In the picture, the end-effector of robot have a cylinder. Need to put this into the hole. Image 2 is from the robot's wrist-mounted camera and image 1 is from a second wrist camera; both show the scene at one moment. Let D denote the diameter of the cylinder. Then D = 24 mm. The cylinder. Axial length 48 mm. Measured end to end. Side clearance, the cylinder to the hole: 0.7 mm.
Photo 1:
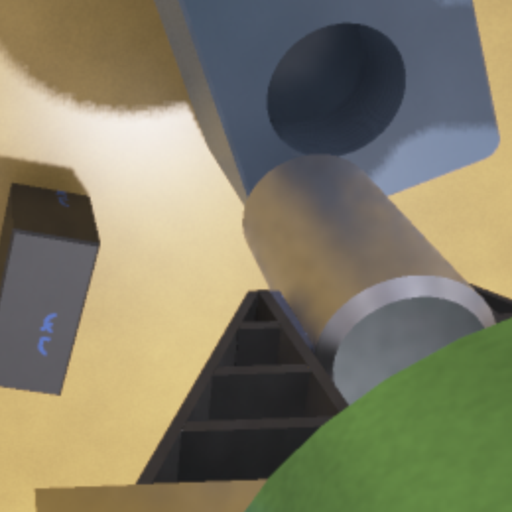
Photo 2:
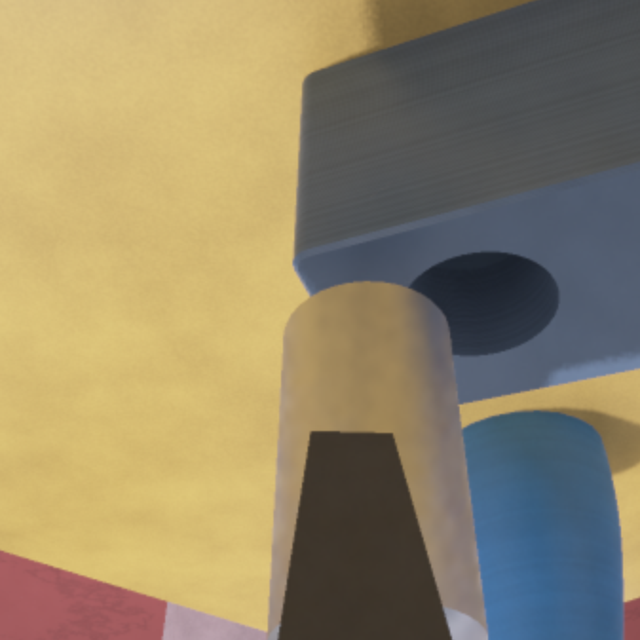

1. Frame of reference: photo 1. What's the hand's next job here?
Tilt the cylinder's rear end 2 degrees right, pivoting on its leading end. Shift the cylinder 6 mm right and 19 mm up in the image. Then guide it straight in.
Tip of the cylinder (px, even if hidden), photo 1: (306, 212)
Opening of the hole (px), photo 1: (336, 92)
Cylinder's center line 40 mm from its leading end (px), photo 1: (387, 329)
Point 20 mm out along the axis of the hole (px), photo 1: (379, 128)
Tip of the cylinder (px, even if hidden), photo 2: (366, 329)
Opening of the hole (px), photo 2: (479, 307)
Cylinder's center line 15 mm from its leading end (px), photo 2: (369, 413)
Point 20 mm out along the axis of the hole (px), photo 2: (494, 410)
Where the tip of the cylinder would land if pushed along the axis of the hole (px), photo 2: (364, 276)
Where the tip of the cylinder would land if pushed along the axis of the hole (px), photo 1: (288, 188)

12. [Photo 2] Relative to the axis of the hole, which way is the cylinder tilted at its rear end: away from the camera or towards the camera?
Towards

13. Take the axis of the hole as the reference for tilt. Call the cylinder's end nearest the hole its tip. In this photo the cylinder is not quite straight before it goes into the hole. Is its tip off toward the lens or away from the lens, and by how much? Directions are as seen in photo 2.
Away from the lens, 2°
